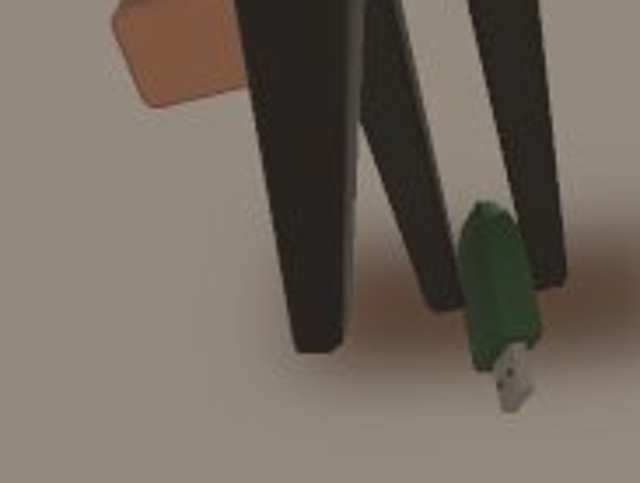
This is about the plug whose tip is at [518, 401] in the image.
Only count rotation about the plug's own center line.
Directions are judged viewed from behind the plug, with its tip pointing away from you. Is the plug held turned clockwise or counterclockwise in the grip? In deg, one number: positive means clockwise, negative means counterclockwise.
-30

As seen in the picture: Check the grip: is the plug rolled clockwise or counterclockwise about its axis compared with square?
clockwise

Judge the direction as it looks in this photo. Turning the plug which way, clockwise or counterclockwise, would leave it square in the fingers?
counterclockwise

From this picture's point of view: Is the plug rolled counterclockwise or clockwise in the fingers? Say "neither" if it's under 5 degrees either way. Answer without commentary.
clockwise
